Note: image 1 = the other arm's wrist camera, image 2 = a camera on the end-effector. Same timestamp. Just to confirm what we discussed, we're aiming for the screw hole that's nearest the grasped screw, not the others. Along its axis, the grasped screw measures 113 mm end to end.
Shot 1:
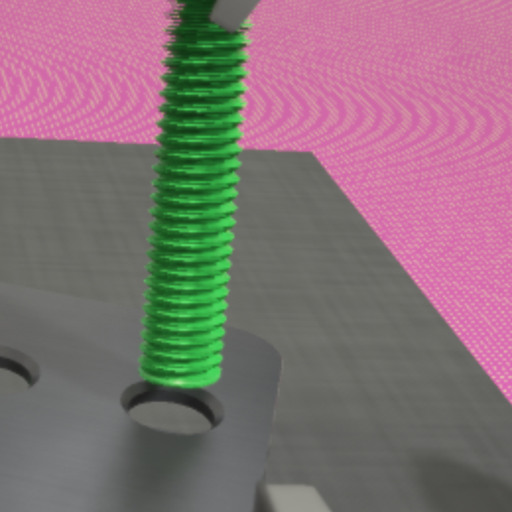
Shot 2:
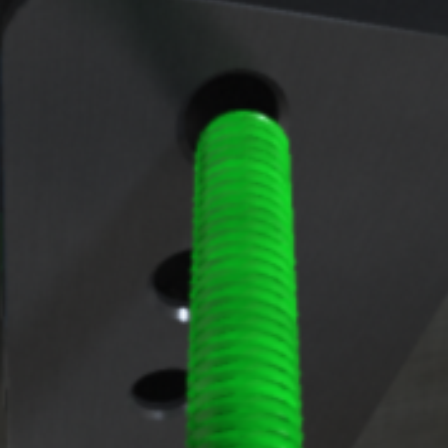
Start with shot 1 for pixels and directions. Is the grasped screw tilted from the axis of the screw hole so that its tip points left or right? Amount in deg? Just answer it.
right, 5.5°
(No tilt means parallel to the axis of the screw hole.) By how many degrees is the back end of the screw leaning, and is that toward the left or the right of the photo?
5.5°, toward the left.
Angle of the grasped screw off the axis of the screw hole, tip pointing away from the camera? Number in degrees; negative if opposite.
-10.8
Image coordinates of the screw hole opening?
(172, 405)
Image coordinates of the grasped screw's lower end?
(178, 375)
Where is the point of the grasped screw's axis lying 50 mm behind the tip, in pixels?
(196, 160)
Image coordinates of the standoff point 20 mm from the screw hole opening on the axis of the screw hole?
(186, 332)
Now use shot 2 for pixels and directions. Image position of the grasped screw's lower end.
(242, 150)
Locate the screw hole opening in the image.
(233, 126)
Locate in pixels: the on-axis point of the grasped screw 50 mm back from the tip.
(243, 338)
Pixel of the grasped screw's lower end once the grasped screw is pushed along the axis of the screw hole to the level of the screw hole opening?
(234, 126)
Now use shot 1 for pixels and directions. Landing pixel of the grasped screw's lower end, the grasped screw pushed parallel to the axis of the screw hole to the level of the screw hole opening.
(172, 406)
